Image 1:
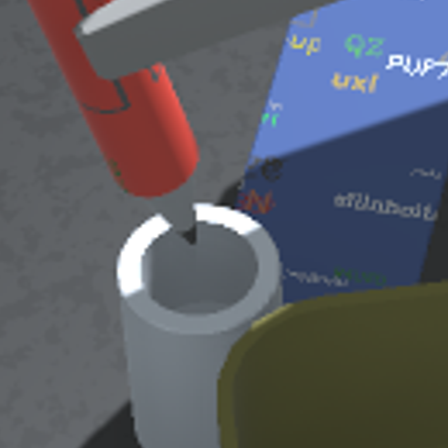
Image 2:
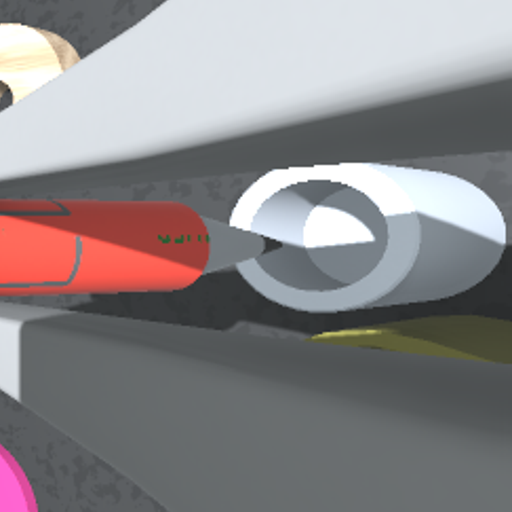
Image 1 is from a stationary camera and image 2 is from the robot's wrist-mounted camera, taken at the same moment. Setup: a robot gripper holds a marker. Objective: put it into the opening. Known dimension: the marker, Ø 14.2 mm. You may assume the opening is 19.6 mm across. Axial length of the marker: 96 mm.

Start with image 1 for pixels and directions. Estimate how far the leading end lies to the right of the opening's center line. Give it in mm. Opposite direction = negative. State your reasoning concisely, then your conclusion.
Leading end at (192, 240), opening at (198, 267)
Gap along the axis ≈ 9.6 mm
Pushed straight in, it lands at (195, 277)
Its miss has a component of 3.9 px to the left
Scale that way ≈ 6.09 px/mm
Offset = 3.9 / 6.09 = 0.6 mm
Answer: -0.6
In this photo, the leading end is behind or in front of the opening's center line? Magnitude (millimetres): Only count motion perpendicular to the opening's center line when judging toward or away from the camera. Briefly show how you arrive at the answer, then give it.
Image 1: leading end at (192, 240), opening at (198, 267)
Image 2: leading end at (278, 244), opening at (313, 235)
Let g be the gap along the axis, d the offset away from image 1's camera, and s the offset to the right in image 1
s ≈ -0.6 mm
In image 1 it looks 4.4 mm out along the axis: 0.61 g + 0.79 d = 4.4
In image 2 it looks 1.6 mm across the axis (down is positive): -0.95 d + 0.32 s = 1.6
Solving: g = 9.7 mm, d = -1.9 mm
Answer: 1.9 mm in front
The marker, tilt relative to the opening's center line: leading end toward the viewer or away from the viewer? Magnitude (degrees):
4° away
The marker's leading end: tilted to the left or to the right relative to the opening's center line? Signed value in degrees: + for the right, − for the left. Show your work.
Leading end at (192, 240)
50 mm back along its center line: (110, 64)
If it were straight, that would be at (174, 35)
The difference has a component of 66.4 px to the left
At about 6.64 px/mm, that's 66.4 / 6.64 = 10.0 mm
Its tail end leans asin(10.0 / 50) = 12° that way, so its leading end points to the right
Answer: +12
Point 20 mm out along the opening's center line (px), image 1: (192, 190)
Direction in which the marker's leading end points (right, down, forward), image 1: [0.21, 0.44, 0.87]
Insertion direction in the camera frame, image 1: [0.02, 0.54, 0.84]
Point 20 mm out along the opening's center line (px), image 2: (255, 235)
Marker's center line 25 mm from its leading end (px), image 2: (162, 246)
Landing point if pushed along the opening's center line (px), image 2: (304, 244)
